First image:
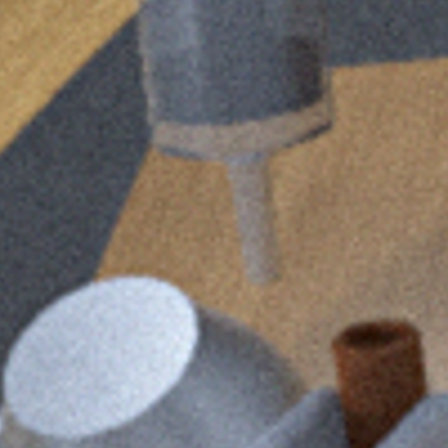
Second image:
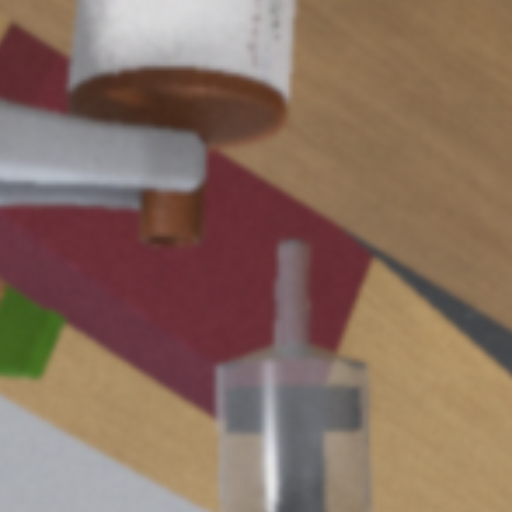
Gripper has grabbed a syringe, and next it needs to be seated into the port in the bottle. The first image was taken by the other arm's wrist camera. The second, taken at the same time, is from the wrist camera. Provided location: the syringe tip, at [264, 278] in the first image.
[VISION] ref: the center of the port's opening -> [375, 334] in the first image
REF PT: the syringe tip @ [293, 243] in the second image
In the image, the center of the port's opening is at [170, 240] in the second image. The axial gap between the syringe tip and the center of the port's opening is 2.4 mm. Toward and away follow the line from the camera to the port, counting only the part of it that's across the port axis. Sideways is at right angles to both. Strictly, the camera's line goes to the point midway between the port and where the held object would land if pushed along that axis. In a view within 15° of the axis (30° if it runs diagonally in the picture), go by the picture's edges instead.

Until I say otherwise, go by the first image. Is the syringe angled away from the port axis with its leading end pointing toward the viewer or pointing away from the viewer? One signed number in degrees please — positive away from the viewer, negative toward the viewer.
0

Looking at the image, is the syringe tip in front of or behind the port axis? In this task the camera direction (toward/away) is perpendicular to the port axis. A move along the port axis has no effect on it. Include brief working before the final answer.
The first image: leading end at [264, 278], port at [375, 334]
The second image: leading end at [293, 243], port at [170, 240]
Let g be the gap along the axis, d the offset away from the first image's camera, and s the offset to the right in the first image
s ≈ -12.0 mm
In the first image it looks 8.4 mm out along the axis: 0.94 g + 0.35 d + 0.01 s = 8.4
In the second image it looks 18.2 mm across the axis (right is positive): 1.0 d = 18.2
Solving: g = 2.3 mm, d = 18.2 mm
So: behind

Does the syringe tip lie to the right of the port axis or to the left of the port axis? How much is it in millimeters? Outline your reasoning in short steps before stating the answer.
Leading end at [264, 278], port at [375, 334]
Gap along the axis ≈ 2.4 mm
Pushed straight in, it lands at [267, 296]
Its miss has a component of 101.0 px to the left
Scale that way ≈ 8.45 px/mm
Offset = 101.0 / 8.45 = 12.0 mm
So: left, 12.0 mm

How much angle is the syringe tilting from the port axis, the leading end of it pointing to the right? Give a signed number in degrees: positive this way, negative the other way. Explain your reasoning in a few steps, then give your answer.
Leading end at [264, 278]
30 mm back along its center line: [233, 29]
If it were straight, that would be at [233, 29]
The difference has a component of 0.0 px to the right
At about 8.45 px/mm, that's 0.0 / 8.45 = 0.0 mm
Its rear end leans asin(0.0 / 30) = 0° that way
So: 0

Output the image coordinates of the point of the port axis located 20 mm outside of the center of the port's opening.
[353, 158]

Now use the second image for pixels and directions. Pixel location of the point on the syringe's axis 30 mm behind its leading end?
[294, 450]

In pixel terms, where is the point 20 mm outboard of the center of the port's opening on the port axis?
[168, 371]

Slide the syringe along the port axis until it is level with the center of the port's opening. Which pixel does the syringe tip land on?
[293, 227]

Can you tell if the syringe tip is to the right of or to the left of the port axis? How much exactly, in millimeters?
right, 18.8 mm
